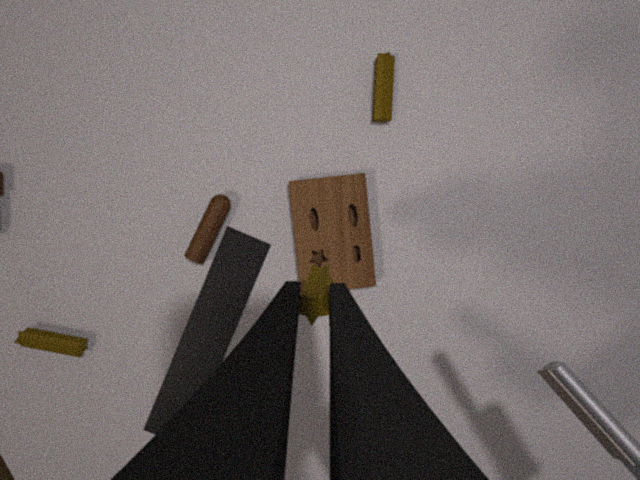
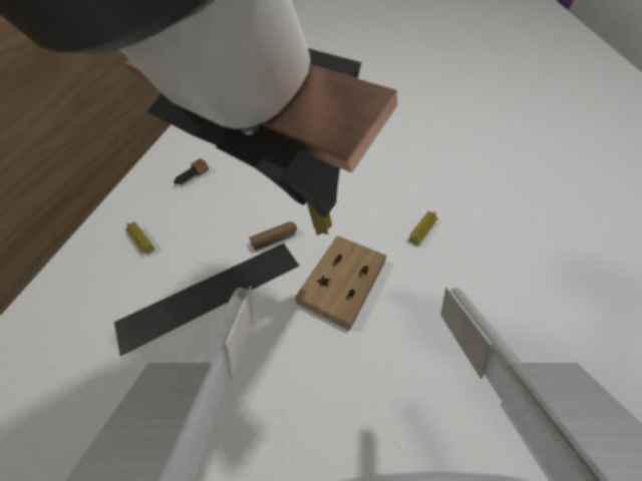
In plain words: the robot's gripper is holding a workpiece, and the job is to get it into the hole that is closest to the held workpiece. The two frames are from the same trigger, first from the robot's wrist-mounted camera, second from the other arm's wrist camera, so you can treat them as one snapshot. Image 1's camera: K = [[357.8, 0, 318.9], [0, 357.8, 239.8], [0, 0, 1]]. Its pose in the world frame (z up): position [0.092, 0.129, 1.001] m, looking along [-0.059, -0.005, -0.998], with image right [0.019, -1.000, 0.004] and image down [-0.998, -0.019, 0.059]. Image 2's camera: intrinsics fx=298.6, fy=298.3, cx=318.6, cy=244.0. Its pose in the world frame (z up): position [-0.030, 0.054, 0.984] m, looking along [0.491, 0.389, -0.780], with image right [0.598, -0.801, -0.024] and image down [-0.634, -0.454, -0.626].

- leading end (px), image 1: [320, 275]
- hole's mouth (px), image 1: [318, 257]
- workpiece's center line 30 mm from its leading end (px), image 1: [314, 299]
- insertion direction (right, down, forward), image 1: [0.00, -0.06, 1.00]
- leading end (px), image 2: [322, 229]
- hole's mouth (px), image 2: [323, 281]
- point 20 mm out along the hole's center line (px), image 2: [323, 267]
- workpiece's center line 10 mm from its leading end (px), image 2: [320, 218]
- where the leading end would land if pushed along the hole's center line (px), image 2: [323, 283]
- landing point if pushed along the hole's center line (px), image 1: [319, 259]

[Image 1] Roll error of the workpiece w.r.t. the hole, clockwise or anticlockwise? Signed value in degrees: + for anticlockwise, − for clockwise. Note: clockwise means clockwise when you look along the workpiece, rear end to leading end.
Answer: -9

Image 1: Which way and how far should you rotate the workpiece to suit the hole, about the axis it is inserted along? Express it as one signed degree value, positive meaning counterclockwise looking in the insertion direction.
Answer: +9°

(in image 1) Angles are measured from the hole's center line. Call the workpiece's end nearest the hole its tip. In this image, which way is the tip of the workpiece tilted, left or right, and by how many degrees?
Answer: Right, 5 degrees

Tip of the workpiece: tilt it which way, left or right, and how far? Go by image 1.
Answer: 5° to the left

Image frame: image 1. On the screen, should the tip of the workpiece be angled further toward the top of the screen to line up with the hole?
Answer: No

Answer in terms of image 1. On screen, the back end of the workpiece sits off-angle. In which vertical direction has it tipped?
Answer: Down
